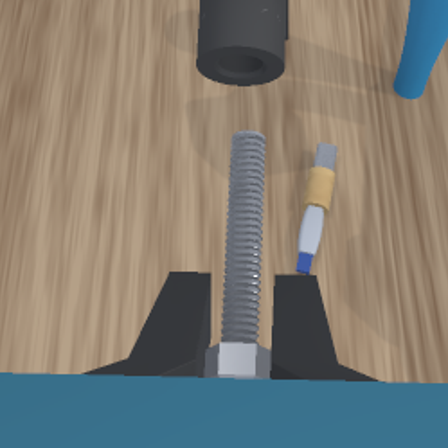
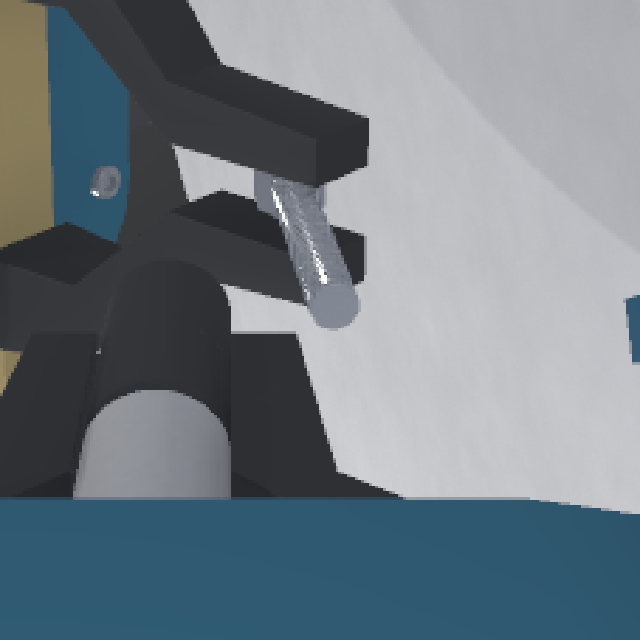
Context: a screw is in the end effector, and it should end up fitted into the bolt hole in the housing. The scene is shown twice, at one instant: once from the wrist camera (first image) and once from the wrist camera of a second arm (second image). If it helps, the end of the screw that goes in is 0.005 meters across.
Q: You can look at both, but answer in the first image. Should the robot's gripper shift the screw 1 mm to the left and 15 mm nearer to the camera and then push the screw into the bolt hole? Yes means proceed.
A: No. Tilt the screw's back end 5° further from the camera, pivoting on its tip. Then make that move, and push it straight in.
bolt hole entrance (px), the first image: (240, 67)
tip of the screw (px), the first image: (248, 137)
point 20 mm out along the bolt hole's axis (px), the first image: (234, 216)
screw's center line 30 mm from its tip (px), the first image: (239, 347)
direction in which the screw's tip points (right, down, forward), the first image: [0.02, -0.88, 0.47]
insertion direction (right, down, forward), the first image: [0.02, -0.92, 0.39]
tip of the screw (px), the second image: (334, 307)
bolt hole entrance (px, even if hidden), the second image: (169, 316)
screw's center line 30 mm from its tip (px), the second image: (292, 190)
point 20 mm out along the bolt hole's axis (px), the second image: (177, 231)
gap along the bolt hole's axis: 3 mm
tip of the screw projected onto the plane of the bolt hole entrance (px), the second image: (337, 323)
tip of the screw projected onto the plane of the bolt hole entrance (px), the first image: (249, 115)

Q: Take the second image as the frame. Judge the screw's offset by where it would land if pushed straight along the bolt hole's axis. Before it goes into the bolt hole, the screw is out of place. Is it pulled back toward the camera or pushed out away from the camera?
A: Pushed out

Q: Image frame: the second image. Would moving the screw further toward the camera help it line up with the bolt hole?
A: Yes
